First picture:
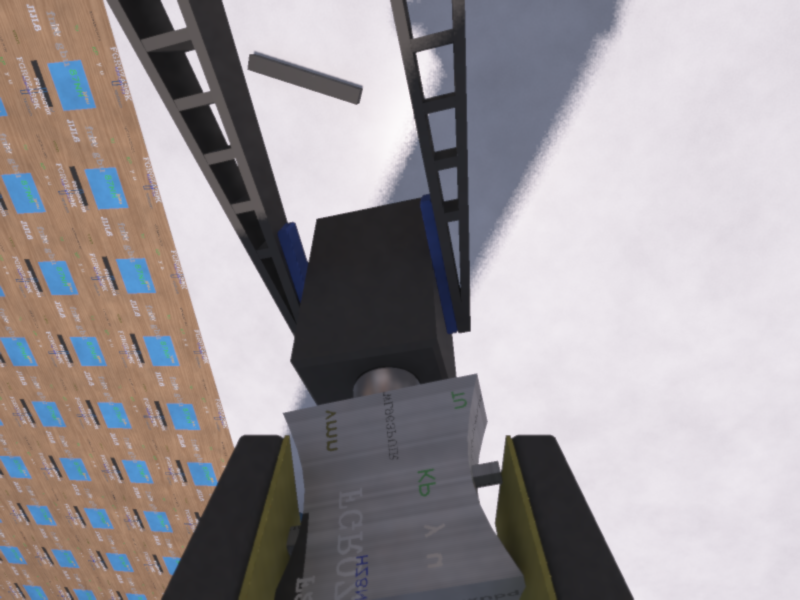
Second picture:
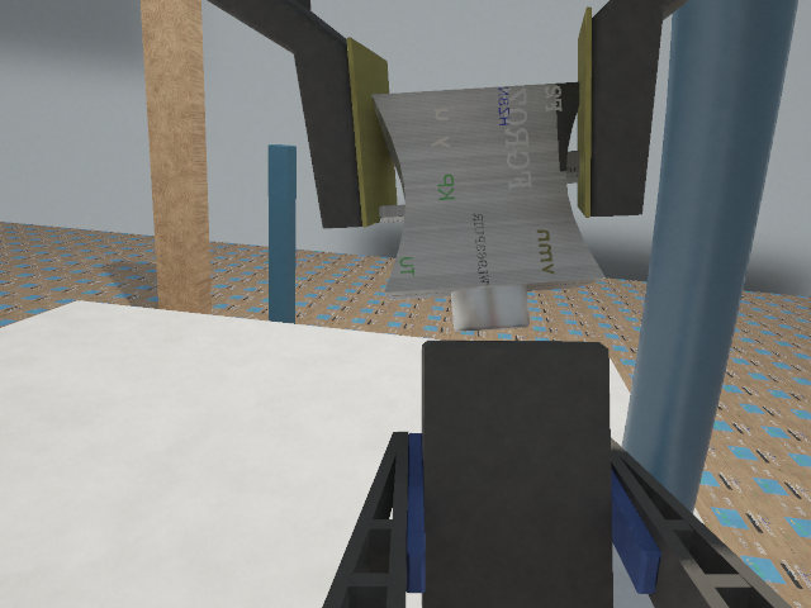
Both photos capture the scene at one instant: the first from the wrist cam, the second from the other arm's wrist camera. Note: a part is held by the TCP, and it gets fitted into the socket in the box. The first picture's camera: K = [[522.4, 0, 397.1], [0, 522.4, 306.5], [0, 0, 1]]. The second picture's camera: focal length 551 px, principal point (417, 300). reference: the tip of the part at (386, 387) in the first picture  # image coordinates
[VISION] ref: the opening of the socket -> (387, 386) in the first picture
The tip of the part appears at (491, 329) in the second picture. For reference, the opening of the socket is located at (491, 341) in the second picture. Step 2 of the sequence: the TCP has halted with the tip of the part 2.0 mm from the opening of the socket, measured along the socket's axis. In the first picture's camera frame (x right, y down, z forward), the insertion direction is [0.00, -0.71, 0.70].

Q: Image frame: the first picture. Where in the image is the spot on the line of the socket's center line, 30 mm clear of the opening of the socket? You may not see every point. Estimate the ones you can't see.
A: (385, 544)
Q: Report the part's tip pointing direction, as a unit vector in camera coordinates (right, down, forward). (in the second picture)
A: [0.07, 0.99, -0.08]
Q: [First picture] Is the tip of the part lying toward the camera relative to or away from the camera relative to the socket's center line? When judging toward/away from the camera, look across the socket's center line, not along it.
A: Toward
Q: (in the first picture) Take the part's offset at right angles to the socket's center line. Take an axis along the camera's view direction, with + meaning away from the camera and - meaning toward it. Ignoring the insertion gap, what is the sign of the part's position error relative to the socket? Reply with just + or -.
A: -
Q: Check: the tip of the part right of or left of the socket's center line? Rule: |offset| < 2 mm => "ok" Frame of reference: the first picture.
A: ok
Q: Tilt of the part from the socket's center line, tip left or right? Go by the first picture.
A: Left
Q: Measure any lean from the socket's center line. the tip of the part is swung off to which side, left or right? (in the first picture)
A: left
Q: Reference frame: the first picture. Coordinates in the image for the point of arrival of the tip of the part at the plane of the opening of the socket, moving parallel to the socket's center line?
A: (386, 379)
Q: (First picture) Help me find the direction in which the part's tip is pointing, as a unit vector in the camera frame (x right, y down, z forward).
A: [-0.07, -0.70, 0.71]
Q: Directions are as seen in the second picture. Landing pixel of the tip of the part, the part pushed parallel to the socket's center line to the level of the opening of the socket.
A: (491, 341)
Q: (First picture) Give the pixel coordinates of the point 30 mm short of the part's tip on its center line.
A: (398, 550)
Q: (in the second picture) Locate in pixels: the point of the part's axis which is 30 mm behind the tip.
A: (478, 155)
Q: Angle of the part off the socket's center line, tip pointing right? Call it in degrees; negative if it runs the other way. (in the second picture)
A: 4
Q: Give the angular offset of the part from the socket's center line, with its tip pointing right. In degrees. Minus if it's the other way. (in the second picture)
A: 4
